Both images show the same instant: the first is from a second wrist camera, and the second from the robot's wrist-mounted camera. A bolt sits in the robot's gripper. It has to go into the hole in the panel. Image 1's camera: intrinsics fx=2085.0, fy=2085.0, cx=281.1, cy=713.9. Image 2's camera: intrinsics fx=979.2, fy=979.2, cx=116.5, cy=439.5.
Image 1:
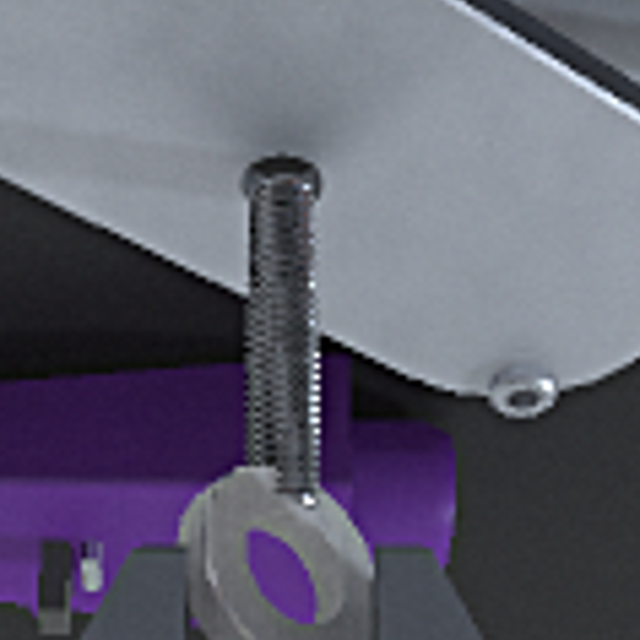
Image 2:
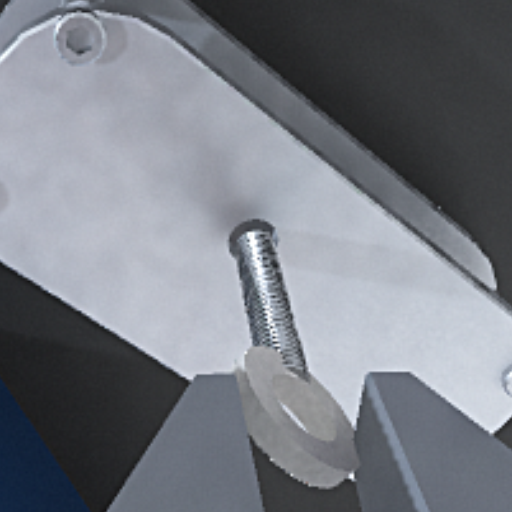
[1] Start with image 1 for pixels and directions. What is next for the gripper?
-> It's lined up and straight, so push it straight in.
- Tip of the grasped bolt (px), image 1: (282, 197)
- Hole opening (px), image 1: (282, 184)
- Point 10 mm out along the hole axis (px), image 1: (282, 292)
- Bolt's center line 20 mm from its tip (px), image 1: (282, 423)
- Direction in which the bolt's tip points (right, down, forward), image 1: [0.00, -0.89, 0.45]
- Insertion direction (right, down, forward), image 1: [0.00, -0.89, 0.45]
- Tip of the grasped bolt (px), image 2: (254, 247)
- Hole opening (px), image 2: (253, 242)
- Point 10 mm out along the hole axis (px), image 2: (263, 285)
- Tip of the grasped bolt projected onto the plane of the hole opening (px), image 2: (253, 242)
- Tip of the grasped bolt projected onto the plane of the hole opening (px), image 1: (282, 184)
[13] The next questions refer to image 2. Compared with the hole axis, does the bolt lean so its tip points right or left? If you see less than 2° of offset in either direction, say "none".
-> none
